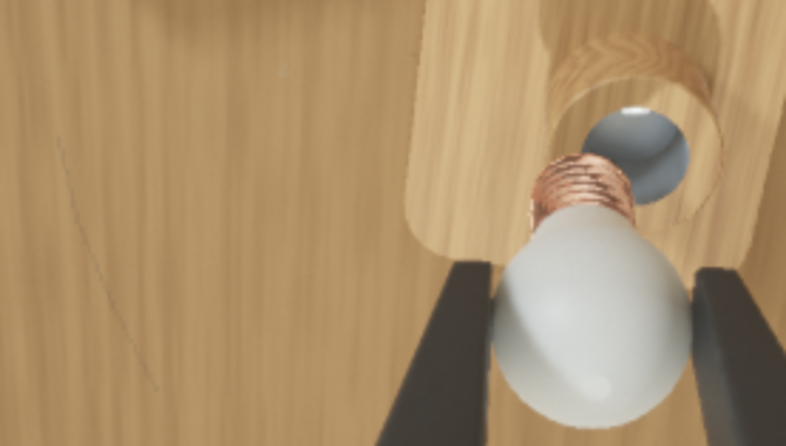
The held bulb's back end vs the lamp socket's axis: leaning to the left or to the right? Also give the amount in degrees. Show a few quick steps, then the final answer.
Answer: Leading end at [581, 195]
30 mm back along its center line: [591, 328]
If it were straight, that would be at [588, 318]
The difference has a component of 1.2 px to the right
At about 8.75 px/mm, that's 1.2 / 8.75 = 0.1 mm
Its back end leans asin(0.1 / 30) = 0° that way
Answer: 0°
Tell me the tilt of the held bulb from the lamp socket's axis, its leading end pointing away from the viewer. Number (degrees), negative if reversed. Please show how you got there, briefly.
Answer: If it were straight, the held bulb would be seen about 28° from end-on
It's seen about 31° from end-on
Its back end leans 31 - 28 = 3° away from the viewer, so its leading end points toward the viewer
Answer: -3
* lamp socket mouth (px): [634, 158]
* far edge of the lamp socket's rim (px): [639, 205]
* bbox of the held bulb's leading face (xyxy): [531, 152, 630, 237]
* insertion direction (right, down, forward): [0.04, -0.39, 0.92]
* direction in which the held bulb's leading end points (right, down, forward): [0.03, -0.43, 0.90]
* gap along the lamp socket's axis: 7.5 mm
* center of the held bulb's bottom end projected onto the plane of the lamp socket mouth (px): [579, 170]
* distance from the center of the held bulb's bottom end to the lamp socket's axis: 8.0 mm
